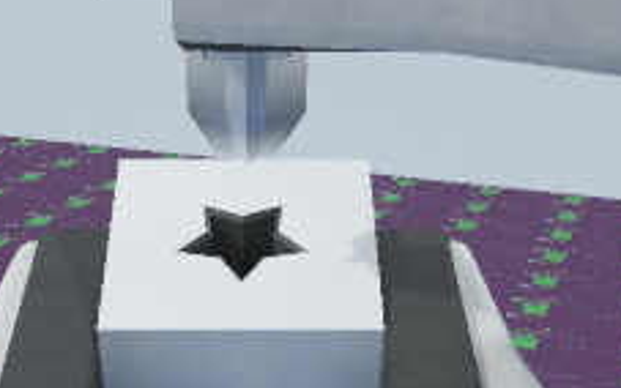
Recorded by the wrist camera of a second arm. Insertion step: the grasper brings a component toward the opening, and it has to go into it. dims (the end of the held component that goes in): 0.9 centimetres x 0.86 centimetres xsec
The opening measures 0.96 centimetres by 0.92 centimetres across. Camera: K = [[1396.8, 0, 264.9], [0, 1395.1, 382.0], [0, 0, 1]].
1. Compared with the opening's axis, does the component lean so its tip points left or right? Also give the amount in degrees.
0 degrees
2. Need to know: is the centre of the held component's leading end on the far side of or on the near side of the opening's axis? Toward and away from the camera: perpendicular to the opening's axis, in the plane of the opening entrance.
near side
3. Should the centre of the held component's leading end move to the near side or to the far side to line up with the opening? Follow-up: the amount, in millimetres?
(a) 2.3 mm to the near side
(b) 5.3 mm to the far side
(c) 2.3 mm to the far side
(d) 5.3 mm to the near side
c
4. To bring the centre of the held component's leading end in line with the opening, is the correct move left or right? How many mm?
left, 0.5 mm
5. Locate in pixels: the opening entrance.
[242, 238]
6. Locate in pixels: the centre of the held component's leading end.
[247, 149]
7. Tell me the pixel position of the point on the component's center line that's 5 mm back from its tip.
[247, 92]
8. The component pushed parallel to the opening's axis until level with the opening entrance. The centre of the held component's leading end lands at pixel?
[248, 255]
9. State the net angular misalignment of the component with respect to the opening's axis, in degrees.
3 degrees
